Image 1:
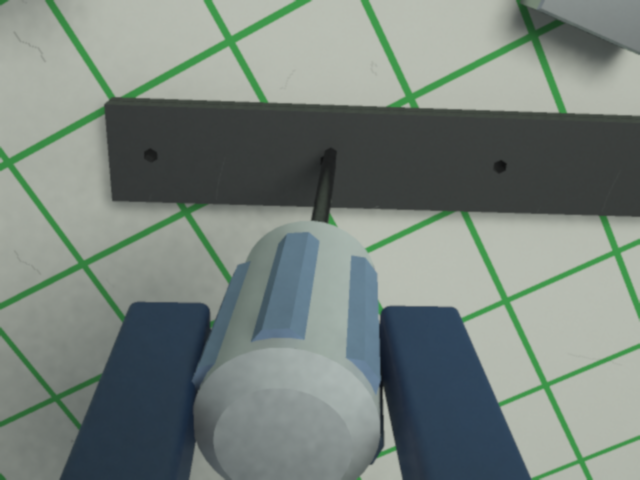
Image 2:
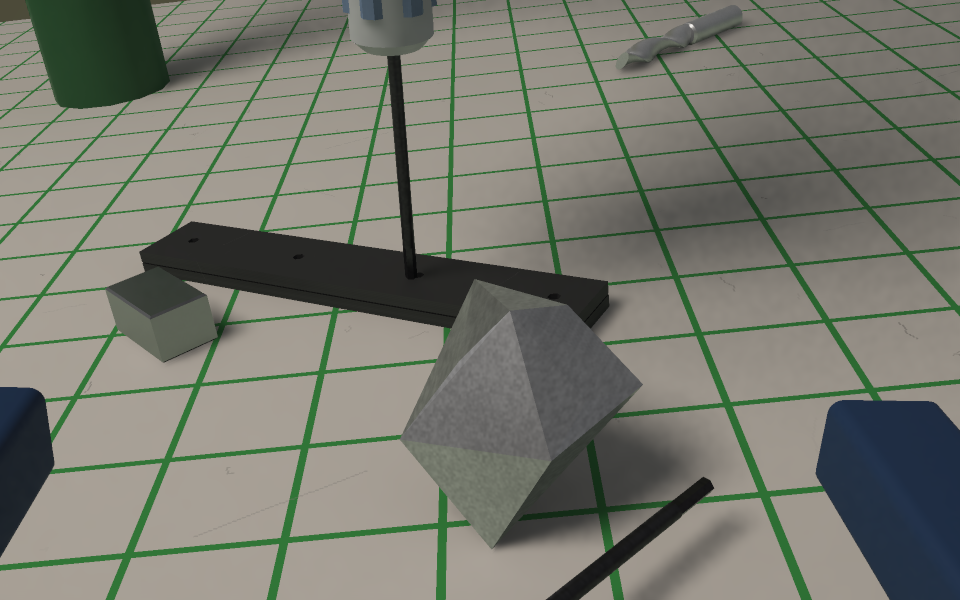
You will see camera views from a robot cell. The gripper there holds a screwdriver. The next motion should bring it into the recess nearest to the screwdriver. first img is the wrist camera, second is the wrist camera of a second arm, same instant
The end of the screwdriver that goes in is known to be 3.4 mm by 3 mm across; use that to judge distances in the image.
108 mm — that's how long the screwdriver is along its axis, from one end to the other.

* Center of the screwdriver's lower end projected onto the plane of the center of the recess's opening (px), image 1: (330, 153)
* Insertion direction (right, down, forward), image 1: [-0.02, -0.41, 0.91]
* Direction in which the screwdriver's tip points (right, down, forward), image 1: [0.06, -0.40, 0.91]
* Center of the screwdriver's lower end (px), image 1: (330, 153)
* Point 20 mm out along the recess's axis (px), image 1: (329, 189)
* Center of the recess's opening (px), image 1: (326, 161)
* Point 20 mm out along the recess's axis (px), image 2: (408, 211)
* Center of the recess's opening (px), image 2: (417, 275)
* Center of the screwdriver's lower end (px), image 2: (411, 277)

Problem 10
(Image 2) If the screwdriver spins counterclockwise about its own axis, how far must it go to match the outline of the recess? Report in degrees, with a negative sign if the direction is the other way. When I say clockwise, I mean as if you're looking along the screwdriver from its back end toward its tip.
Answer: 0

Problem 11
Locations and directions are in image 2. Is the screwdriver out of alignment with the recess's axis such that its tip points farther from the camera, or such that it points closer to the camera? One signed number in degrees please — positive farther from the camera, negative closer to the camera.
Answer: 3

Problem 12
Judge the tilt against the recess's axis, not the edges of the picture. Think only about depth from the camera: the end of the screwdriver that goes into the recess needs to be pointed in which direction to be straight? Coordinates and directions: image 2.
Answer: Toward the camera

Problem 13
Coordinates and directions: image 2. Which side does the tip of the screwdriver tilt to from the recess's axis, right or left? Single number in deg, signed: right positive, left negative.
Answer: -4
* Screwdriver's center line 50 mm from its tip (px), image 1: (317, 233)
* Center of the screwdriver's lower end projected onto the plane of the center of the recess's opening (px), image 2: (411, 278)
